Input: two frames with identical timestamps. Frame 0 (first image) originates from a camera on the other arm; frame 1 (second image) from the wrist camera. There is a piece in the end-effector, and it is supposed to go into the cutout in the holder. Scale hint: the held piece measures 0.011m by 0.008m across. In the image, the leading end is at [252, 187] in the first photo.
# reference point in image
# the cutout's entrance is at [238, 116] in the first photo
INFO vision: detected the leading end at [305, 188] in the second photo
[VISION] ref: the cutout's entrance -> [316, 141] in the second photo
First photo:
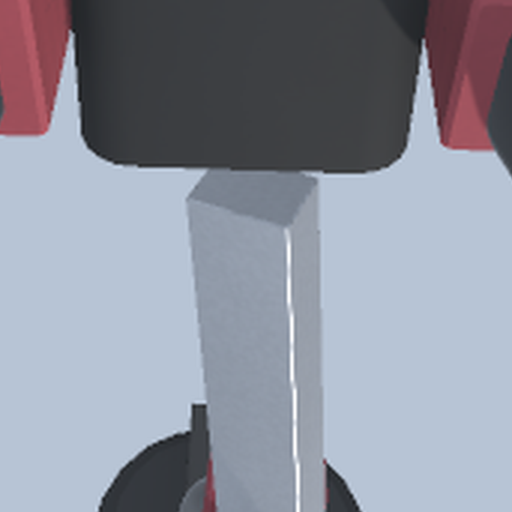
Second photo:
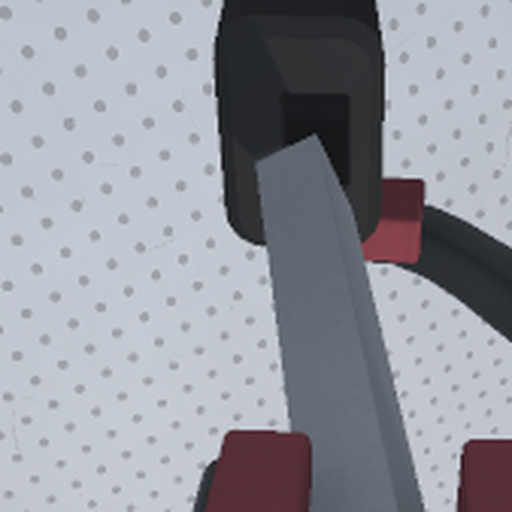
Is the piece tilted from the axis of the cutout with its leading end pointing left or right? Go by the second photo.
Left
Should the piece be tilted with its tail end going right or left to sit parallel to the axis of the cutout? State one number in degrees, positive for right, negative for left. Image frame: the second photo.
-6
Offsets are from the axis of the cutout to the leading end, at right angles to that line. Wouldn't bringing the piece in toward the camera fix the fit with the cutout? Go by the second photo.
Yes
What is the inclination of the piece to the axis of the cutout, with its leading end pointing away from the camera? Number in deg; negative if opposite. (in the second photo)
-4
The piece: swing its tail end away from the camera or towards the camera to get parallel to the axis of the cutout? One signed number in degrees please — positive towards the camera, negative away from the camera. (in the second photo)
4
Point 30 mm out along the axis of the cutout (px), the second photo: [316, 250]
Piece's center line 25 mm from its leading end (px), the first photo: [263, 363]
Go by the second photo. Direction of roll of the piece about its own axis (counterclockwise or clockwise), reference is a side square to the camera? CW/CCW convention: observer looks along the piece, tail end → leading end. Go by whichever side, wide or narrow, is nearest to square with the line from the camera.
Counterclockwise
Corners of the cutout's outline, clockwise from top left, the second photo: [281, 94], [348, 95], [348, 186], [285, 185]
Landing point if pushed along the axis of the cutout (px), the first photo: [256, 107]
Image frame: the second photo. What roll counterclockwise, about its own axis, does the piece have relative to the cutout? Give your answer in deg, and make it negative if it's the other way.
24
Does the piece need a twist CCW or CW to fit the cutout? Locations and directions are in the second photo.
It needs a 24° twist CW.
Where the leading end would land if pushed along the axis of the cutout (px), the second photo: [305, 154]
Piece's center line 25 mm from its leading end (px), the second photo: [327, 305]
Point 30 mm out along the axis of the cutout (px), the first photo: [233, 324]
